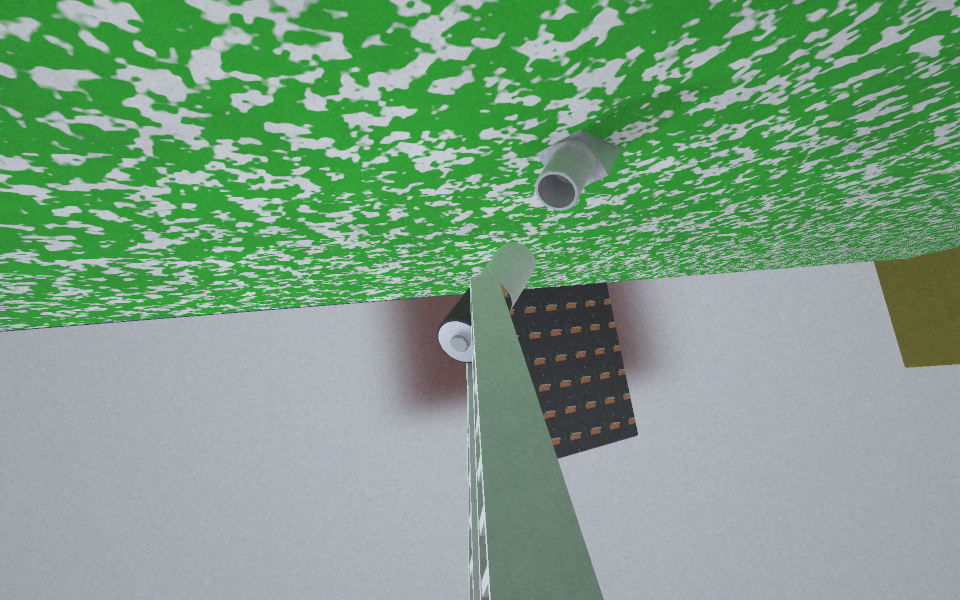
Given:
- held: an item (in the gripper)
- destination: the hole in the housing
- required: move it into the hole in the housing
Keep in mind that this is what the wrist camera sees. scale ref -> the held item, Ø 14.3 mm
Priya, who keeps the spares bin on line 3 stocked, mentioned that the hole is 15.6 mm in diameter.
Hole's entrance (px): (556, 191)
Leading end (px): (516, 261)
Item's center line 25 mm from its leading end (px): (492, 296)
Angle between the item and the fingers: 31°
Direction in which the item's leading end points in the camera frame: [0.35, -0.49, 0.79]
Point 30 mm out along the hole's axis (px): (531, 234)
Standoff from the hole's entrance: 45.6 mm
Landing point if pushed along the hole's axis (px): (555, 191)
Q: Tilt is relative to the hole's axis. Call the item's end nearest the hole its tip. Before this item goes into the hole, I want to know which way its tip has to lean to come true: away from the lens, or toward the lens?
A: Toward the lens
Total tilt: 14°
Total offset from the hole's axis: 0.2 mm
